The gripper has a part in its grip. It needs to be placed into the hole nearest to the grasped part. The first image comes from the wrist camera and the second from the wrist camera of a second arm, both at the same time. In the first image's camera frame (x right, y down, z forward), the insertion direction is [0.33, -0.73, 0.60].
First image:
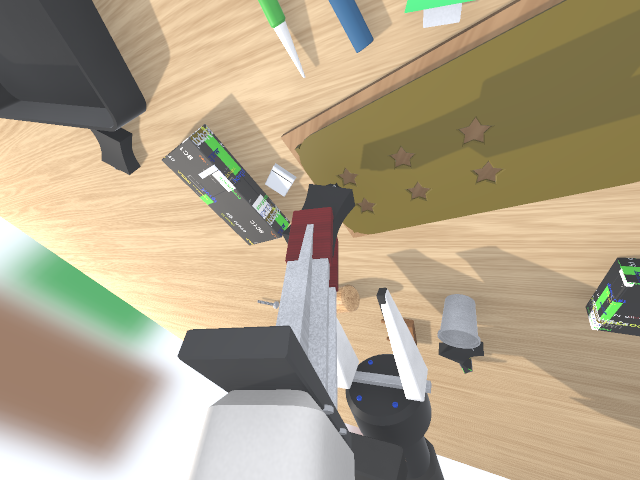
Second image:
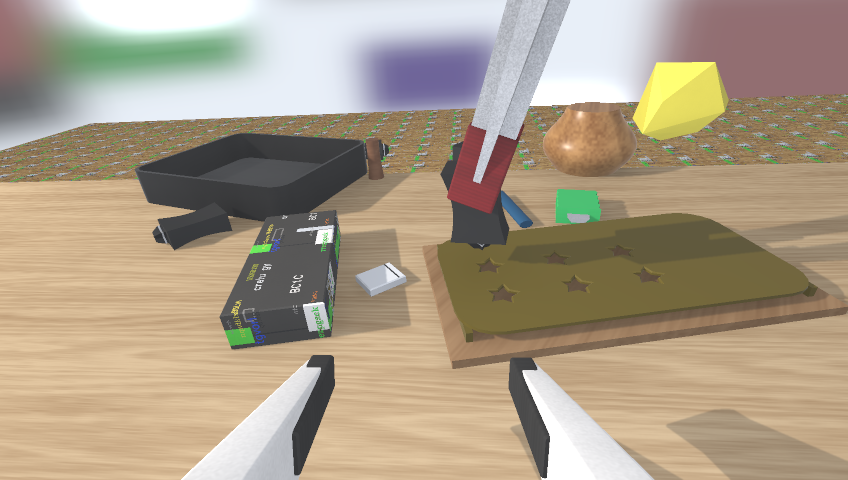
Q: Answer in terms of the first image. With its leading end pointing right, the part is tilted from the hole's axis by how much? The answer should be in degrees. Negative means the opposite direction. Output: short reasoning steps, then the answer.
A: Leading end at (336, 187)
10 mm back along its center line: (330, 199)
If it were straight, that would be at (330, 197)
The difference has a component of 0.0 px left
At about 1.72 px/mm, that's 0.0 / 1.72 = 0.0 mm
Its tail end leans asin(0.0 / 10) = 0° that way
=> 0
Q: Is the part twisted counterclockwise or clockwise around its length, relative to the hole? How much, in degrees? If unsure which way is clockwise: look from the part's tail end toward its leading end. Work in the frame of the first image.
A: clockwise, 25 degrees
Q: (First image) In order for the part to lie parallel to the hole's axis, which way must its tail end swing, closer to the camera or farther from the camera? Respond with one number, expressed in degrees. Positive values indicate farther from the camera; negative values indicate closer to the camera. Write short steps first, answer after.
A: If it were straight, the part would be seen about 42° from end-on
It's seen about 50° from end-on
Its tail end leans 50 - 42 = 8° farther from the camera, so its leading end points closer to the camera
=> -8
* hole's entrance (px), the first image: (347, 178)
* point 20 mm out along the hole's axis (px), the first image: (338, 199)
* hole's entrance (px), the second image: (489, 265)
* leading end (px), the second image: (481, 245)
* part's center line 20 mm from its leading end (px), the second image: (477, 212)
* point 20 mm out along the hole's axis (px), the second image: (489, 230)
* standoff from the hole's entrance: 10.5 mm
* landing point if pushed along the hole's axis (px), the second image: (480, 263)
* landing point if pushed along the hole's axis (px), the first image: (341, 176)
